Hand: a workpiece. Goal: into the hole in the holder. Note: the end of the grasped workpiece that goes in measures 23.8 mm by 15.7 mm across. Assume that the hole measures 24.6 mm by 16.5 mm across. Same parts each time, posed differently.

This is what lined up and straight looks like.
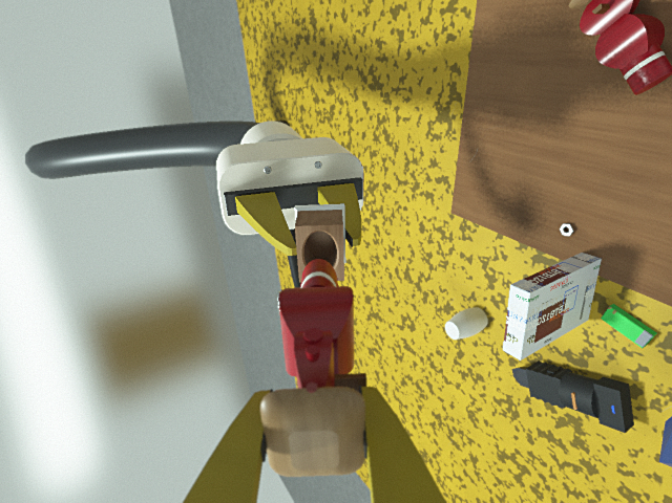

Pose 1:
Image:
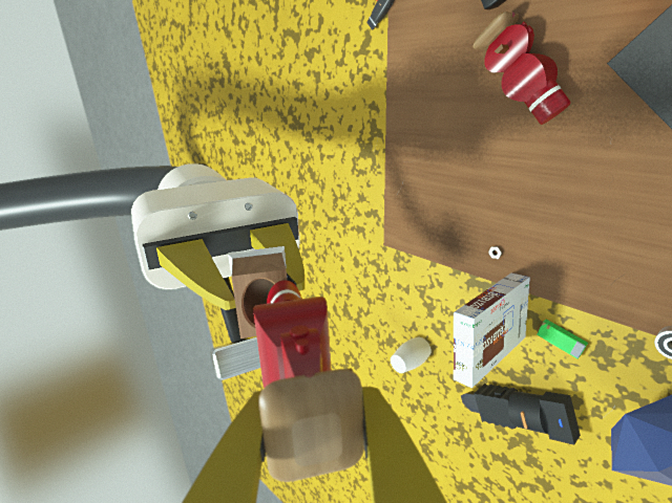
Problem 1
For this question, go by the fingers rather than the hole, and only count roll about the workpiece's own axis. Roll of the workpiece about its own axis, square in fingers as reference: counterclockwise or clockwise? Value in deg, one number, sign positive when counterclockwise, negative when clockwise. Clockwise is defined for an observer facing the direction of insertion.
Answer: 1
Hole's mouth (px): [262, 304]
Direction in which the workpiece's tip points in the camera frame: [-0.22, -0.30, 0.93]
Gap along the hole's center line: 1.0 mm

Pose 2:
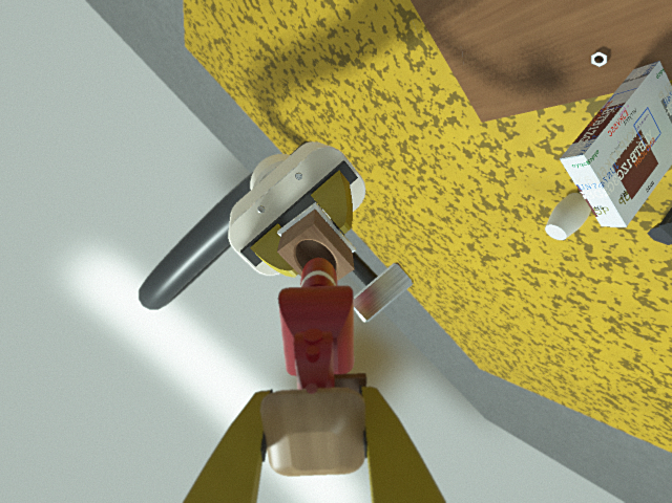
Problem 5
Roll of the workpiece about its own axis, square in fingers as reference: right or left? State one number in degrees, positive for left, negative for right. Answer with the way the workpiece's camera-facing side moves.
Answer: 0
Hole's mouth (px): [316, 260]
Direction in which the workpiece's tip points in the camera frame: [-0.02, -0.47, 0.88]
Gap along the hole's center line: 22.2 mm

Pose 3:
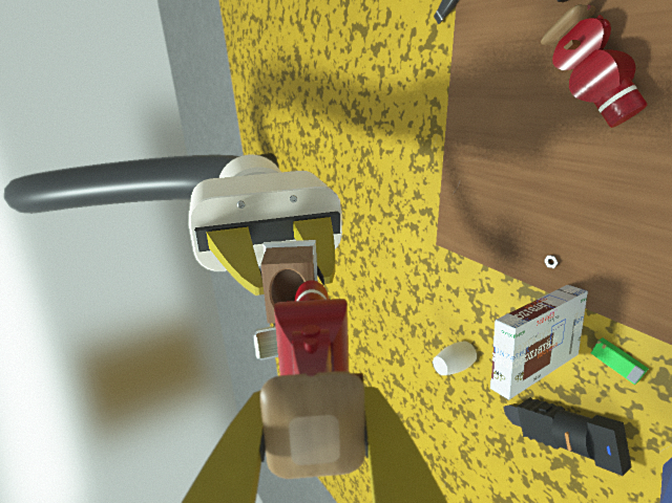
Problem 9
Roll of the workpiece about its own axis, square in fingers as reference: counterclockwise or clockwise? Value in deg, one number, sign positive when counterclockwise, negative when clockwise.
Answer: 0
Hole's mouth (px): [289, 293]
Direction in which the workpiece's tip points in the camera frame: [-0.07, -0.29, 0.95]
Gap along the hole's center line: 8.9 mm

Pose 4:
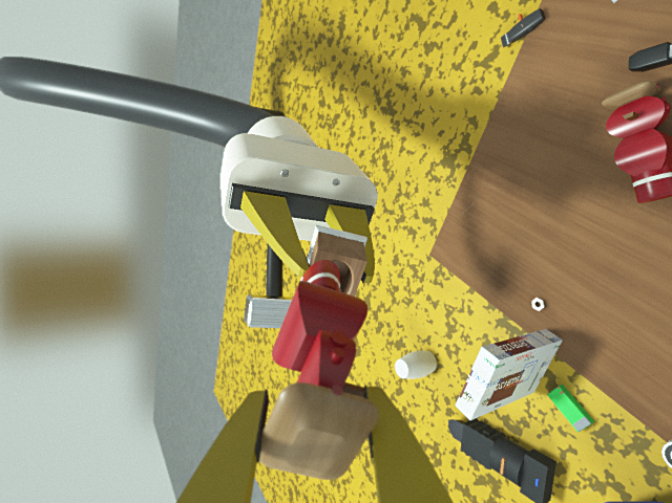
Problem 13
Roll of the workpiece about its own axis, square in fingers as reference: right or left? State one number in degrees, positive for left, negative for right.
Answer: -23
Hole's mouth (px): [333, 284]
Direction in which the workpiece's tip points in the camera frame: [-0.02, -0.46, 0.89]
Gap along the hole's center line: 8.3 mm

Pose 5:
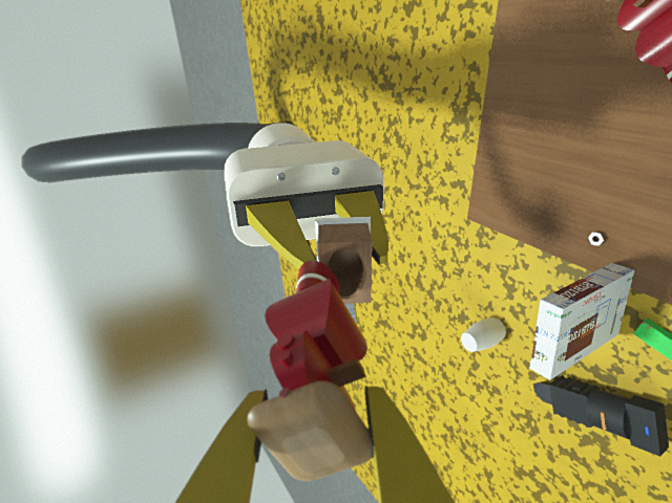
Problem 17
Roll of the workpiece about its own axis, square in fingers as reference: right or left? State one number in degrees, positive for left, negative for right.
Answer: 25
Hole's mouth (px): [345, 274]
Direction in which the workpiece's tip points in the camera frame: [-0.02, -0.46, 0.89]
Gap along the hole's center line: 2.2 mm

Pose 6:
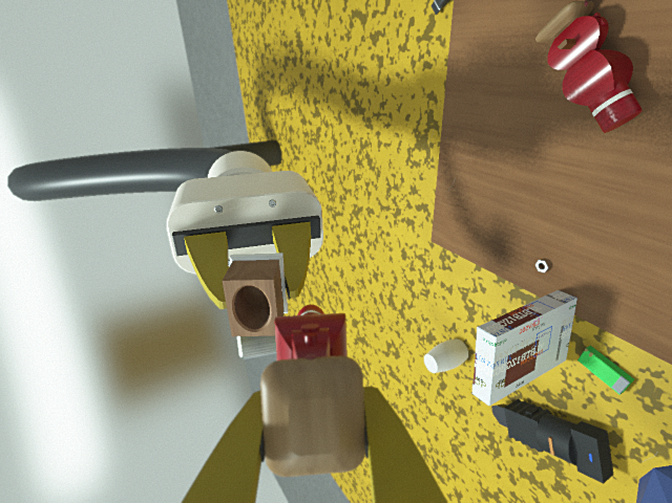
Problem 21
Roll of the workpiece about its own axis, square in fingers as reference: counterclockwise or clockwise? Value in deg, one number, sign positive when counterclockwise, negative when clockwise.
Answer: 0
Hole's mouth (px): [251, 309]
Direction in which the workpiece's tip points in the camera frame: [-0.07, -0.10, 0.99]
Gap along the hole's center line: 8.5 mm

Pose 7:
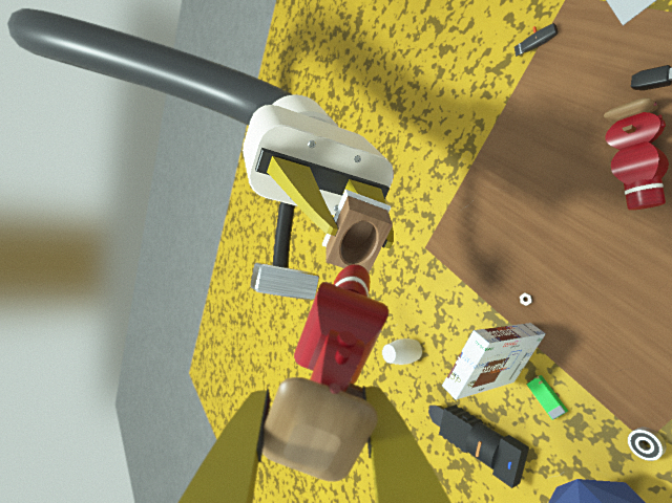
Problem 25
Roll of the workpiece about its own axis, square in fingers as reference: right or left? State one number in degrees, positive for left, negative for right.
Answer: -20
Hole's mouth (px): [358, 244]
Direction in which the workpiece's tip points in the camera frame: [0.15, -0.42, 0.89]
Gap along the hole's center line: 31.1 mm
